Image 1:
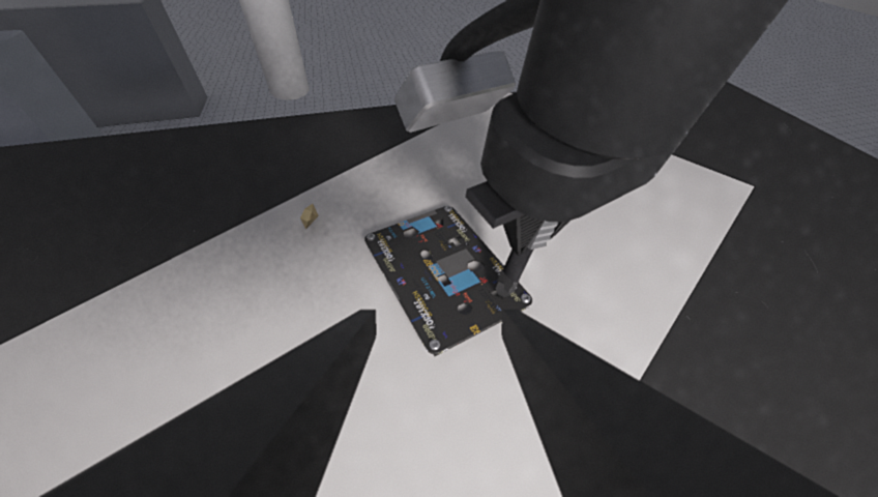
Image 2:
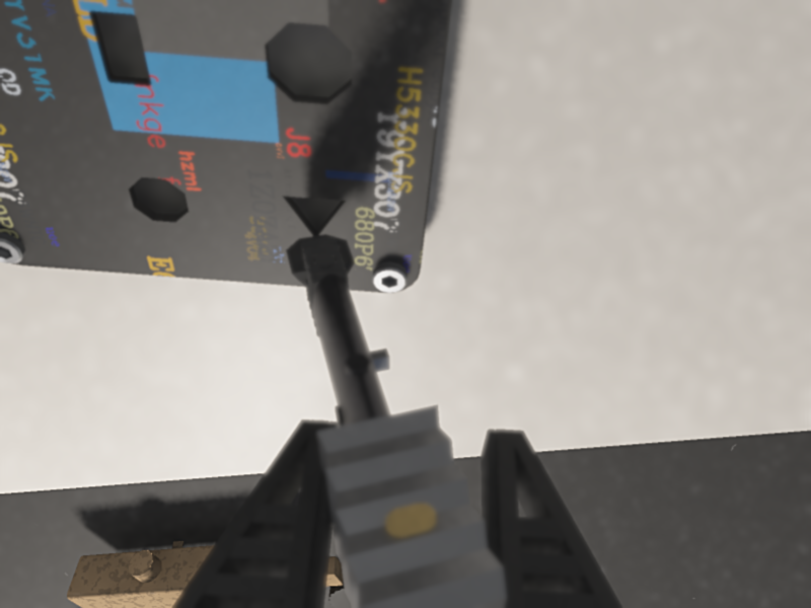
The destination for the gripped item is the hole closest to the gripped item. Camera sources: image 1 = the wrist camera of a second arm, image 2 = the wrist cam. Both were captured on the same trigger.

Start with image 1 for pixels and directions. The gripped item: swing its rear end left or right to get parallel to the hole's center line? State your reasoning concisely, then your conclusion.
Leading end at [501, 294]
30 mm back along its center line: [517, 259]
If it were straight, that would be at [508, 266]
The difference has a component of 7.6 px right
At about 1.67 px/mm, that's 7.6 / 1.67 = 4.6 mm
Its rear end leans asin(4.6 / 30) = 9° that way, so its leading end points left
Answer: left

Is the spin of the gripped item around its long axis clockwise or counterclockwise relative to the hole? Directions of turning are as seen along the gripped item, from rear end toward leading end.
counterclockwise

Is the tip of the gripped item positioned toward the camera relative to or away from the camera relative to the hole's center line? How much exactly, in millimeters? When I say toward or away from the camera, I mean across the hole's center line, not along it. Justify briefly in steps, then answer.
Image 1: leading end at [501, 294], hole at [497, 292]
Image 2: leading end at [313, 242], hole at [314, 212]
Let g be the gap along the axis, d the offset away from image 1's camera, and s the offset to the right in image 1
s ≈ 3.0 mm
In image 1 it looks -0.6 mm out along the axis: 0.59 g + 0.81 d - 0.01 s = -0.6
In image 2 it looks 5.0 mm out along the axis: 0.66 g - 0.61 d + 0.45 s = 5.0
Solving: g = 2.9 mm, d = -2.8 mm
Answer: toward, 2.8 mm

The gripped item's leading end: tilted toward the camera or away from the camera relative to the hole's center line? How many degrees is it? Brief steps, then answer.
Leading end at [501, 294]
30 mm back along its center line: [517, 259]
If it were straight, that would be at [508, 266]
The difference has a component of 10.2 px away from the camera
At about 1.22 px/mm, that's 10.2 / 1.22 = 8.4 mm
Its rear end leans asin(8.4 / 30) = 16° that way, so its leading end points toward the camera
Answer: toward, 16°

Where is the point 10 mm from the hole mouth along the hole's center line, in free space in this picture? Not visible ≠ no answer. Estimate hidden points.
[499, 283]

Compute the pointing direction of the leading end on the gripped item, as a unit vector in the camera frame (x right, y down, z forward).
[-0.24, 0.80, 0.55]

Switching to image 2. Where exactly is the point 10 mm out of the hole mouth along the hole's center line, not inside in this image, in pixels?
[306, 253]

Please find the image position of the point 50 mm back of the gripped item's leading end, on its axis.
[388, 493]

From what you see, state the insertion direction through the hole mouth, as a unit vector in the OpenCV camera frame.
[0.04, -0.74, 0.68]

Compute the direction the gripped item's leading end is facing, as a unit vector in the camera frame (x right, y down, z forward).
[-0.27, -0.67, 0.69]

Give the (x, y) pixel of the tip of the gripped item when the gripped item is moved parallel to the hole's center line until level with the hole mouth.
[315, 231]

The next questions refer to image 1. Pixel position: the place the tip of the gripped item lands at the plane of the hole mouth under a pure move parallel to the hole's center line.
[500, 297]
